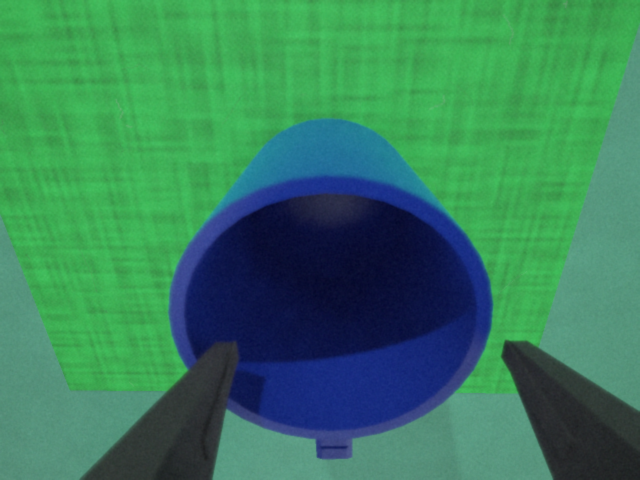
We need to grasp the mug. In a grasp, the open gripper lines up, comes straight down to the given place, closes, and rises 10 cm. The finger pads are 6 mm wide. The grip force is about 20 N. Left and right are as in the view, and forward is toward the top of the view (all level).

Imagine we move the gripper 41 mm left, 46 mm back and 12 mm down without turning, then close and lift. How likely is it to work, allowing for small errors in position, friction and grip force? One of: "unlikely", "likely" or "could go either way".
unlikely

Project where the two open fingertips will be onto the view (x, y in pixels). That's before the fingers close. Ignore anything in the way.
(137, 432) and (334, 431)
